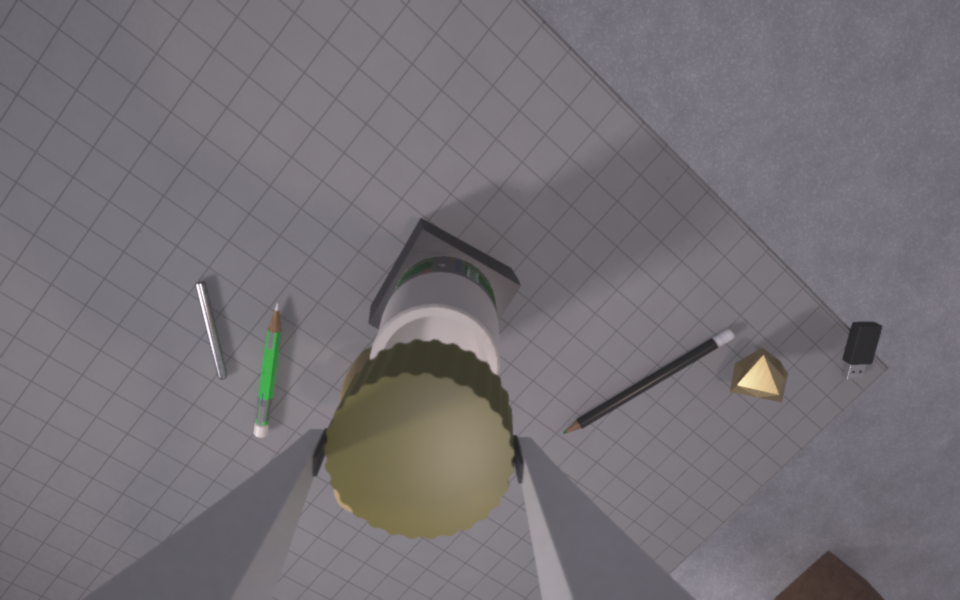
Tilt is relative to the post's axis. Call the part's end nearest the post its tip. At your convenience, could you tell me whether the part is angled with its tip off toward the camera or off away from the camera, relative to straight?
Toward

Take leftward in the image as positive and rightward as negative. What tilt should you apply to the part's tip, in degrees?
2°

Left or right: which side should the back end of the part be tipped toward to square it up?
Right

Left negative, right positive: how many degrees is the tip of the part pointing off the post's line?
2°

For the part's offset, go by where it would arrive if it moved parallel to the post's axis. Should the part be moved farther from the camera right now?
No
